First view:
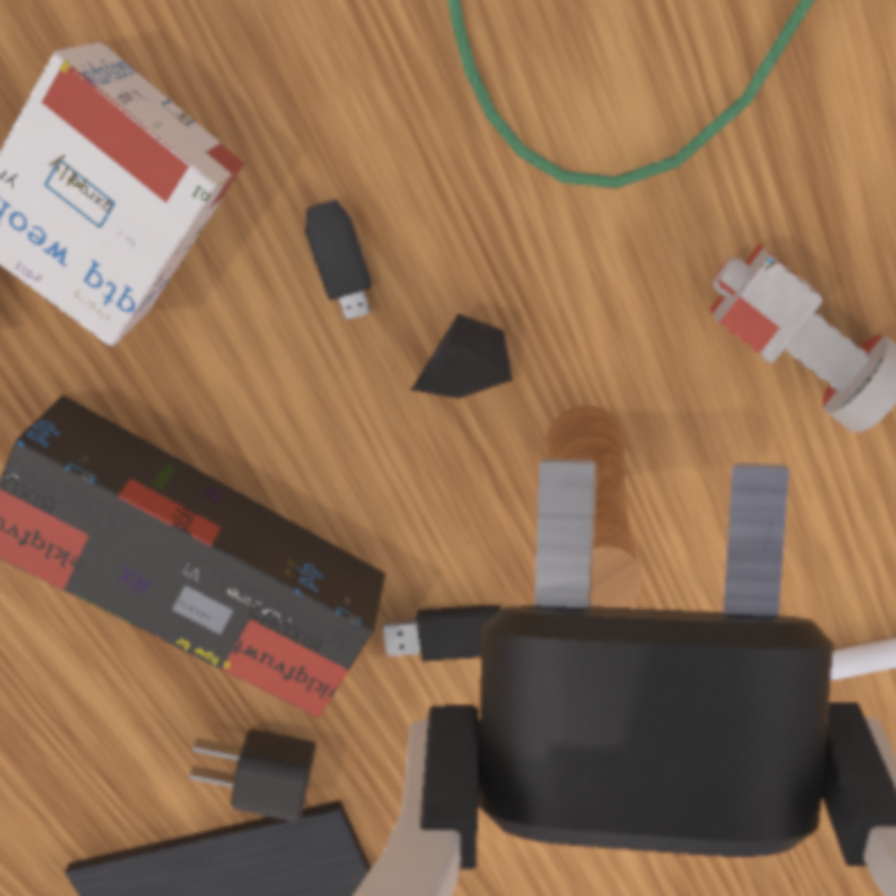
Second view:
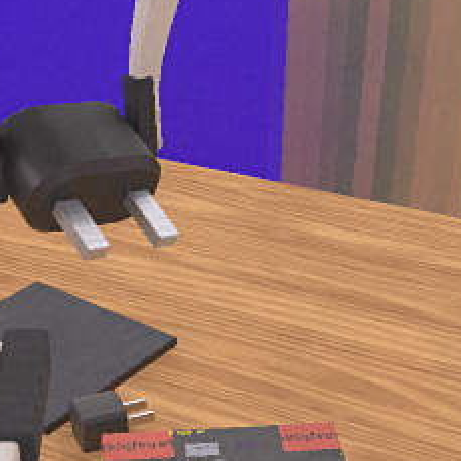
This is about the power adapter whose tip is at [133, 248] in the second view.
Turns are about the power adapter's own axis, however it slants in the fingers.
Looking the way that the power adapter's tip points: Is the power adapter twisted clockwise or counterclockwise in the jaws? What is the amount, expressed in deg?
Counterclockwise, 10°

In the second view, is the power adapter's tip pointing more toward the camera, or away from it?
Toward
